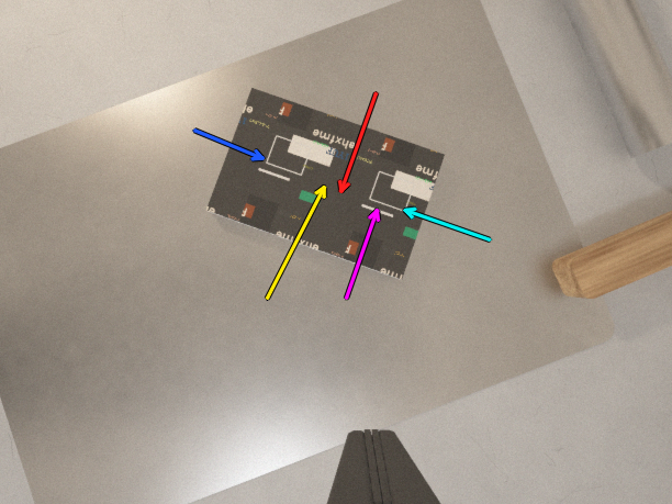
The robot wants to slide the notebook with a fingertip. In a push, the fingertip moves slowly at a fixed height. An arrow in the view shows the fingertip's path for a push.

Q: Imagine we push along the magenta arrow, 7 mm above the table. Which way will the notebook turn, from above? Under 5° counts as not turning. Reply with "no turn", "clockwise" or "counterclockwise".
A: counterclockwise
